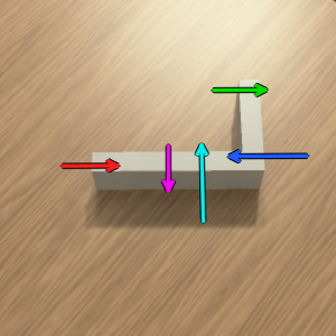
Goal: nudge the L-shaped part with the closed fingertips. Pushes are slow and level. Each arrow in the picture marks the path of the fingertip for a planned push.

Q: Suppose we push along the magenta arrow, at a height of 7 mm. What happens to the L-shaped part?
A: It slides, and turns counterclockwise by about 20° (seen from above).
